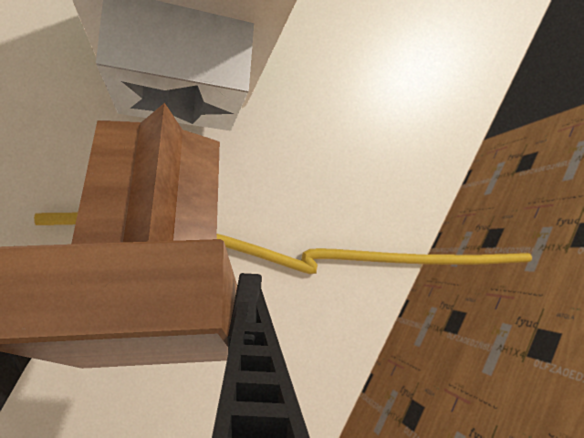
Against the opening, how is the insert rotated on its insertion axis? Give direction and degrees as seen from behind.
Anticlockwise 14.5°
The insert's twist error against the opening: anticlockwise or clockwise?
The twist error is anticlockwise.
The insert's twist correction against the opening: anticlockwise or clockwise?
The twist correction is clockwise.
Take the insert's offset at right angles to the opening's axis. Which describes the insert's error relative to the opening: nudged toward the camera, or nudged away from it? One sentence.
It's nudged toward the camera.
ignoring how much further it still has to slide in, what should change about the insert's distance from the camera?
make it farther
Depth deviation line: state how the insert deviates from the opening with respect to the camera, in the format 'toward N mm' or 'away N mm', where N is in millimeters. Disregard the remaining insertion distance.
toward 2.5 mm
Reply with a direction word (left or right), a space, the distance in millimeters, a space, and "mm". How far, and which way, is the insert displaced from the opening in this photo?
left 4.3 mm
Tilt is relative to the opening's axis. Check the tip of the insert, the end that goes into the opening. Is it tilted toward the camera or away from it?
Away from it
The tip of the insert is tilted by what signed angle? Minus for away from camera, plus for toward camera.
-21.6°
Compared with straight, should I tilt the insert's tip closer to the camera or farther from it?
Closer to the camera.
